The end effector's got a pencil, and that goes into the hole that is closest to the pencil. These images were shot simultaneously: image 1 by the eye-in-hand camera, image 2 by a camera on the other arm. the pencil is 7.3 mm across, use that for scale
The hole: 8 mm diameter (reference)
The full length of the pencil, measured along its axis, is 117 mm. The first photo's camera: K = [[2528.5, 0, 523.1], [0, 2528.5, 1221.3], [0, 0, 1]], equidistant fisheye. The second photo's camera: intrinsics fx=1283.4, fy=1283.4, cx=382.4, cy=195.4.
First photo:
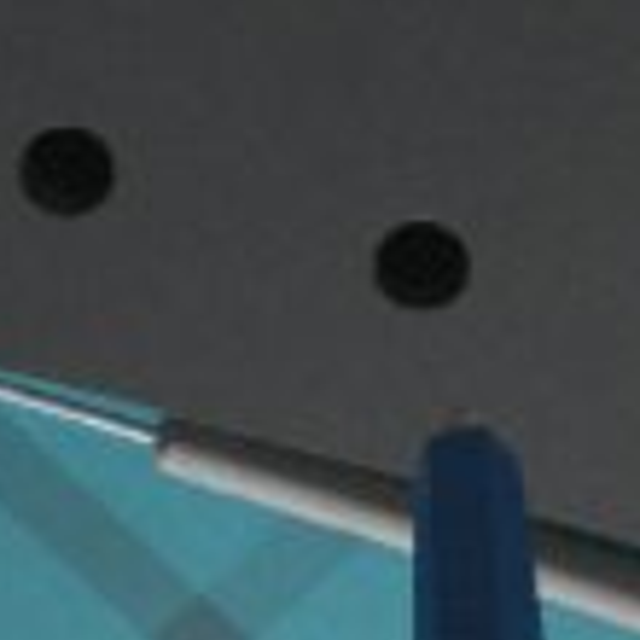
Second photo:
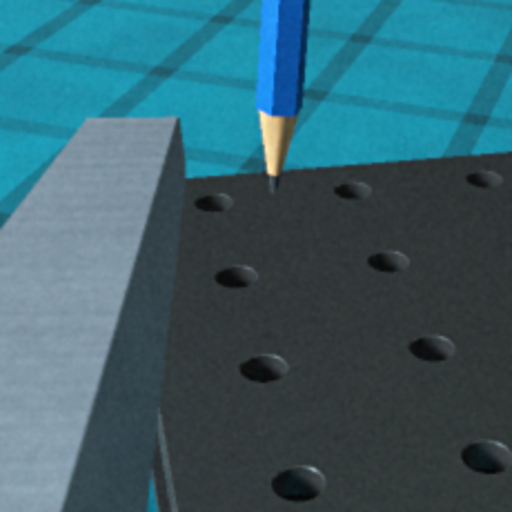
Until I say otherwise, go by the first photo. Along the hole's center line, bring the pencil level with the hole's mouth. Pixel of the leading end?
(461, 263)
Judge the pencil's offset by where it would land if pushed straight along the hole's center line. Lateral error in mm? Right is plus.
3 mm
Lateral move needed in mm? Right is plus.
-3 mm
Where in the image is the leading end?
(461, 408)
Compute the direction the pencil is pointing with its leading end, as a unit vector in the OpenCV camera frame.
[-0.04, -0.58, 0.82]
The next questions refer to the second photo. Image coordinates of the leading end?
(273, 192)
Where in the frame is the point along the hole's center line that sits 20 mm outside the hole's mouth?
(263, 271)
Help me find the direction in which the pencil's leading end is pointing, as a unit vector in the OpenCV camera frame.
[-0.10, 0.88, 0.46]
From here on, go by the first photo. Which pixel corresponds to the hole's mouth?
(421, 265)
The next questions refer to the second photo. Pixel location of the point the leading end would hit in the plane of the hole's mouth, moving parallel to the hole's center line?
(273, 377)
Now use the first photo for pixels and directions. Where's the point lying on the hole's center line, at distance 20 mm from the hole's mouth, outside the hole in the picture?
(417, 338)
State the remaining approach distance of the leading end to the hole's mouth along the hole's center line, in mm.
37 mm
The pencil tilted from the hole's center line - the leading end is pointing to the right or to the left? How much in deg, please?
Left, 1°
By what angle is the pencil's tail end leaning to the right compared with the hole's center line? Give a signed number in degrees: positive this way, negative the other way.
1
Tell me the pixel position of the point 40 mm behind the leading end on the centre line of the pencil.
(476, 609)
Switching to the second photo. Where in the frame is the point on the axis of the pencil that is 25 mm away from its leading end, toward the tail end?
(283, 47)
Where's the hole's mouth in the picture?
(263, 367)
